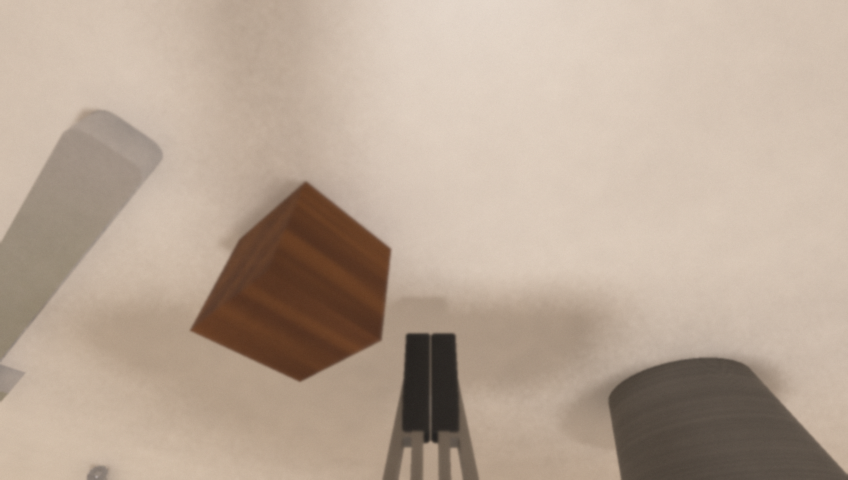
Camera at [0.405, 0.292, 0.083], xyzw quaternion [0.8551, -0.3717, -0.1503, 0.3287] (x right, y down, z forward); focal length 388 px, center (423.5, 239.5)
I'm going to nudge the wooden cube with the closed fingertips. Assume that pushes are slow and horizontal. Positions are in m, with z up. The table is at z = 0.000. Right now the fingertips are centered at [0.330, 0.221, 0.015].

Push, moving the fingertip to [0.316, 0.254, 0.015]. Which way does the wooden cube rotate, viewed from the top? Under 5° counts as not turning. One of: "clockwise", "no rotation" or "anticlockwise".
clockwise

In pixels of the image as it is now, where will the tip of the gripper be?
[314, 312]

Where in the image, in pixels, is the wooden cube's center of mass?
[302, 284]

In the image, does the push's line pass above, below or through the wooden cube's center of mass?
Below it

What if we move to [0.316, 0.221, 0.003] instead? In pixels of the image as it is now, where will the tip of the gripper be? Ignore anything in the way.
[403, 326]
